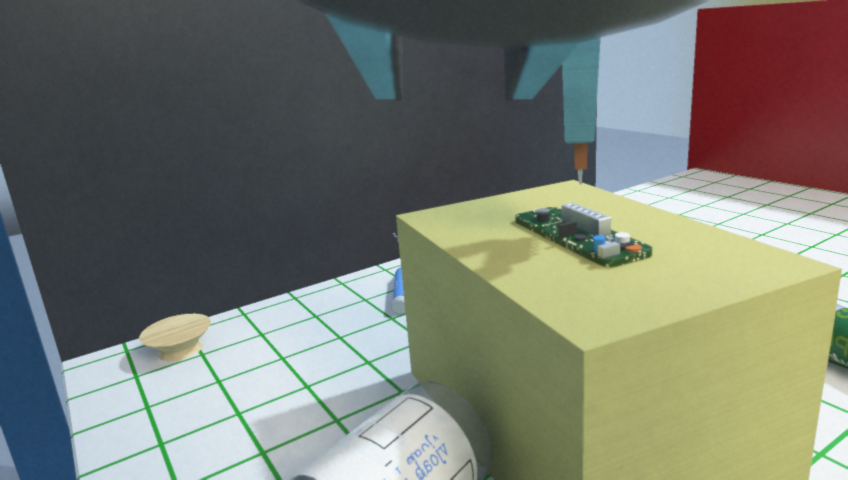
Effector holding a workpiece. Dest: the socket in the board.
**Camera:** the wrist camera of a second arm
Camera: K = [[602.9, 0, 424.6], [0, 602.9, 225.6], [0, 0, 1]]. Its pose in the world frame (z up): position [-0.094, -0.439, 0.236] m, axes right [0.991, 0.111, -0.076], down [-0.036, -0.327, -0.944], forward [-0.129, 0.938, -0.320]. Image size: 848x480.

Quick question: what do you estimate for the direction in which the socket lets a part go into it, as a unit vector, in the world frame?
[0.00, 0.00, -1.00]

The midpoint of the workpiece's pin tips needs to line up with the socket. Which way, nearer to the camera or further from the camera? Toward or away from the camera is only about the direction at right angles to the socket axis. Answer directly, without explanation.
nearer

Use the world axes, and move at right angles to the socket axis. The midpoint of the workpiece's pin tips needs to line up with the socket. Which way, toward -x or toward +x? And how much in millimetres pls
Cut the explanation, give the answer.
+x, 2.6 mm

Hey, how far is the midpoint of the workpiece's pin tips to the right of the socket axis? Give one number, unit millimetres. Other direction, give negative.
-3.0

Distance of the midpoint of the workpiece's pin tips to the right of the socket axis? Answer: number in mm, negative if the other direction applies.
-3.0

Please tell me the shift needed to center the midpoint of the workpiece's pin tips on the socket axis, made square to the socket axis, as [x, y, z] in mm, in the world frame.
[2.6, -3.3, 0.0]

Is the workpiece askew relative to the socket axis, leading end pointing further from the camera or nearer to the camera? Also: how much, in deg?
further, 0.2 degrees

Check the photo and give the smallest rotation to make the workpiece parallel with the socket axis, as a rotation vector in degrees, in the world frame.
[0, 0, 0]

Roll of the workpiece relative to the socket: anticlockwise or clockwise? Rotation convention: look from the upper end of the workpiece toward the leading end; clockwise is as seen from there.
clockwise

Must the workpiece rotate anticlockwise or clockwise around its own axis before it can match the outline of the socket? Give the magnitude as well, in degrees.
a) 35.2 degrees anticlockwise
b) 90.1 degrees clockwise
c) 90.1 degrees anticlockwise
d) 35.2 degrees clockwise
a

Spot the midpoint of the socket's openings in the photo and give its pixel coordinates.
(585, 210)

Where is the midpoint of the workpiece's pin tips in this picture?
(579, 177)

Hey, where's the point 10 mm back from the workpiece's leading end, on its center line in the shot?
(580, 159)

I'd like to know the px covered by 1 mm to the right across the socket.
1.9

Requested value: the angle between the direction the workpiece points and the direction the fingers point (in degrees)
0.0 degrees

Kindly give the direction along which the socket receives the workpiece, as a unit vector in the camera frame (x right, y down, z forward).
[0.08, 0.94, 0.32]

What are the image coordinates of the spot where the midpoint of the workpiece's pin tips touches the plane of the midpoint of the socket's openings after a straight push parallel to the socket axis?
(579, 209)

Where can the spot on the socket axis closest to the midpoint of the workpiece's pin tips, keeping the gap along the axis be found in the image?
(585, 179)
